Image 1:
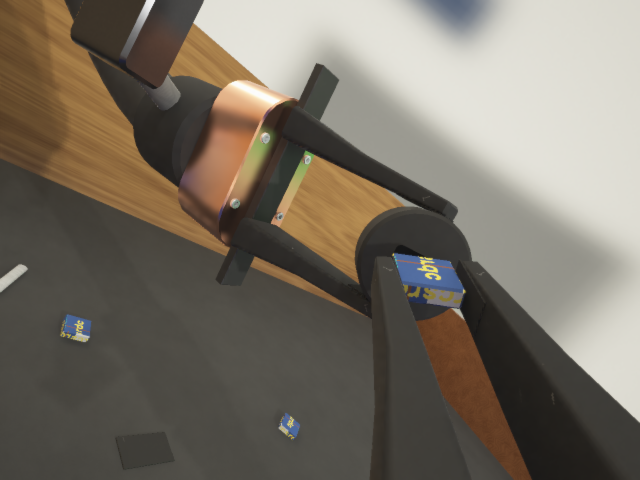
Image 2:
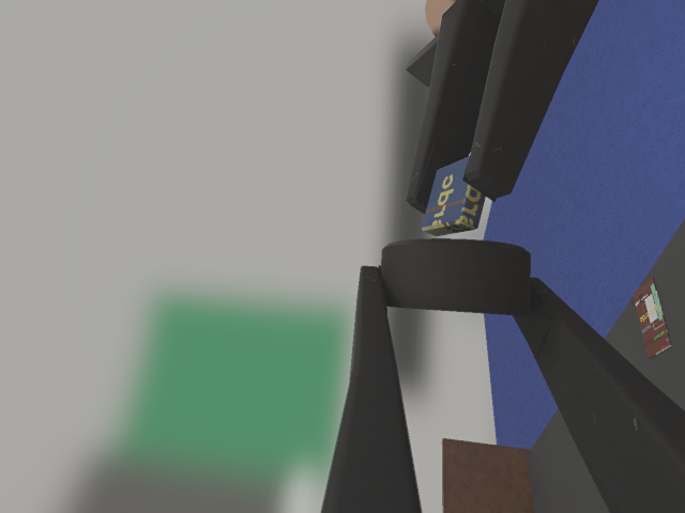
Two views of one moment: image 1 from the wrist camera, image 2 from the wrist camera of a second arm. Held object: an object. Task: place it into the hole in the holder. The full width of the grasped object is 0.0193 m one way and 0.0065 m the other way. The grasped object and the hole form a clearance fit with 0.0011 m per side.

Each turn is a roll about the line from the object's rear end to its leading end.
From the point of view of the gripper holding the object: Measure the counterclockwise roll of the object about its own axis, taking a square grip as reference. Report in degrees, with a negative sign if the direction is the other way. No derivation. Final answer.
-3
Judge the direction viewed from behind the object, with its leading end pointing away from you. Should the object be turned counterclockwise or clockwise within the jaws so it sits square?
Counterclockwise
